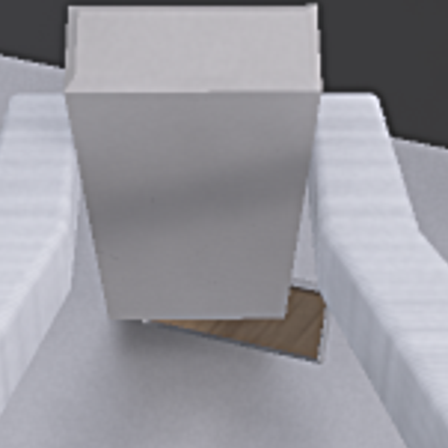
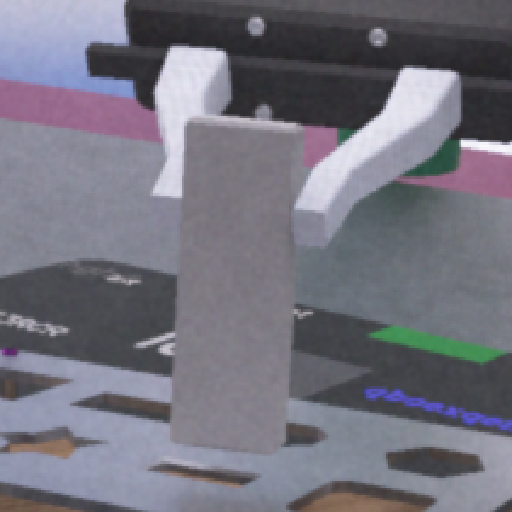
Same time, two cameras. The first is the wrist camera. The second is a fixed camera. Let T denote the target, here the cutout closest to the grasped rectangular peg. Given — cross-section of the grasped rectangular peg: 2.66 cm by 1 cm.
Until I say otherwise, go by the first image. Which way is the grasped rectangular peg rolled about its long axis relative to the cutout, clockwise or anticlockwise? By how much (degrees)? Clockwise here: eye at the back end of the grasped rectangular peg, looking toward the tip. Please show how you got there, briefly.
Across its tip, its midline runs from [117, 288] to [275, 287]
Matched to the cutout, that would run from [120, 271] to [273, 305]
So it's rolled about 13° anticlockwise
So: anticlockwise, 13°

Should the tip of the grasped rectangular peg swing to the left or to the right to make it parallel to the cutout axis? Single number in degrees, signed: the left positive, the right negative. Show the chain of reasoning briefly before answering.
Tip at [196, 288]
50 mm back along its center line: [194, 161]
If it were straight, that would be at [198, 163]
The difference has a component of 4.0 px to the left
At about 8.08 px/mm, that's 4.0 / 8.08 = 0.5 mm
Its back end leans asin(0.5 / 50) = 1° that way, so its tip points to the right
So: 1
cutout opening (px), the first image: [239, 304]
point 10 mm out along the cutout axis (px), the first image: [241, 285]
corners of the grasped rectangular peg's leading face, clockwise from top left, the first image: [118, 263], [274, 263], [276, 313], [117, 313]
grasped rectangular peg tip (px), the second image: [227, 445]
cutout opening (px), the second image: [200, 471]
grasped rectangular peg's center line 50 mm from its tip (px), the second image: [238, 249]
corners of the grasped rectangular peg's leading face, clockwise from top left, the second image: [175, 444], [185, 436], [279, 447], [270, 455]
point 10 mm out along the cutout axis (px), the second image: [201, 433]
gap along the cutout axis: 7.7 mm
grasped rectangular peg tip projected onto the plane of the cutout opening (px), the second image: [226, 475]
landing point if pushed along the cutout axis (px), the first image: [196, 303]
